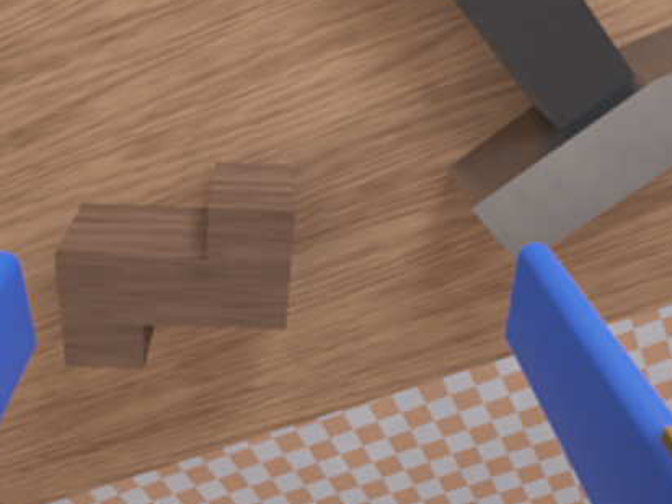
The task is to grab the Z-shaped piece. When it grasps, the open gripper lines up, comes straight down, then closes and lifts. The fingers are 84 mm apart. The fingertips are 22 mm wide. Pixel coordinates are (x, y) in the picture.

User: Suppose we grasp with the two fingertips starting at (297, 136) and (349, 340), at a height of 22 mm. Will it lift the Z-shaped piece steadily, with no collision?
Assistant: No.
